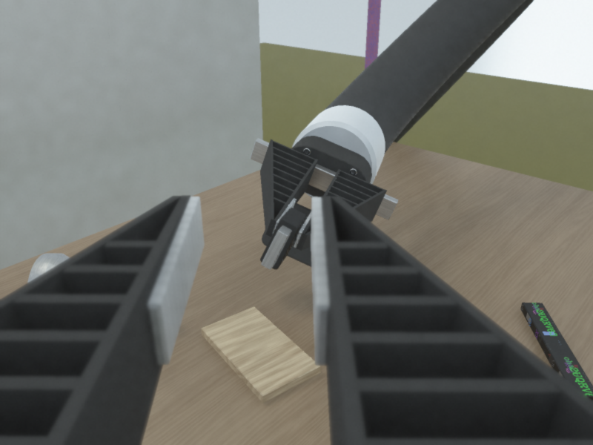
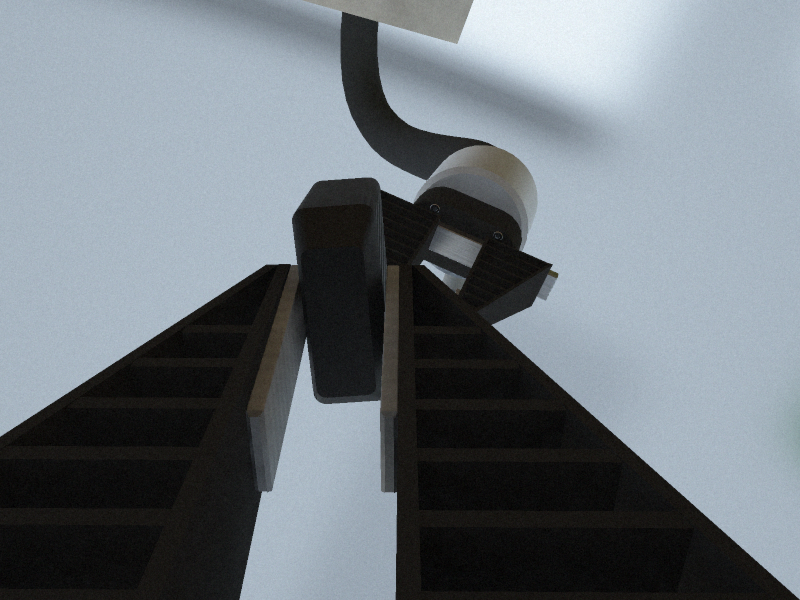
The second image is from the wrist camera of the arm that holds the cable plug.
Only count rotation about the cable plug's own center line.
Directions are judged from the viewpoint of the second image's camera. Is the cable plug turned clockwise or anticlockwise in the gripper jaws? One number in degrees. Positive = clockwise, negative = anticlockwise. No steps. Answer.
-4.5

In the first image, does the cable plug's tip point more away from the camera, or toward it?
toward
